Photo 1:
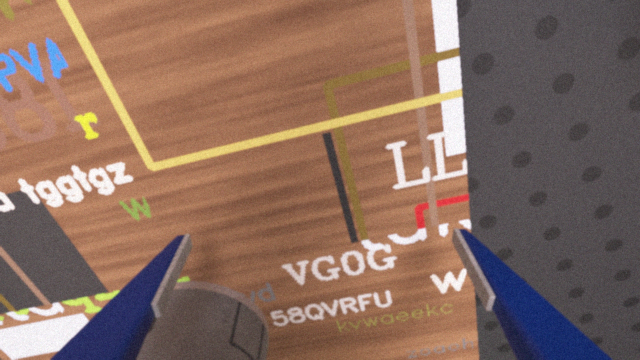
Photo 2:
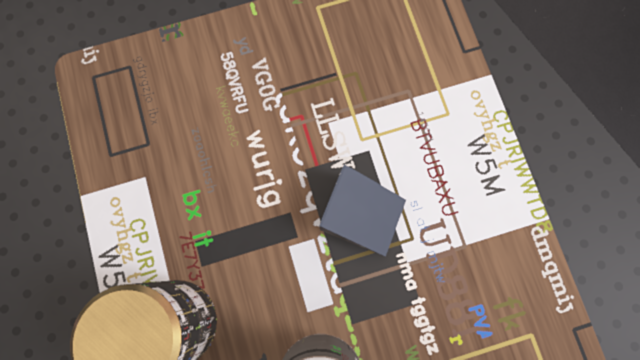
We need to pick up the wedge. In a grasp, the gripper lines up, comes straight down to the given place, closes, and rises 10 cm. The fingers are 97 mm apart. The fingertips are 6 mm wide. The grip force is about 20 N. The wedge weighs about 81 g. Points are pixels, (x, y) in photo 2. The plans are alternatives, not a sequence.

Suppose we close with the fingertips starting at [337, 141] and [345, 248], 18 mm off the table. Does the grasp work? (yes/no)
no

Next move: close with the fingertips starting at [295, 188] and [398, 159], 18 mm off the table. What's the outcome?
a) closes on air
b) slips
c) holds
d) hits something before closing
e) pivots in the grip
b
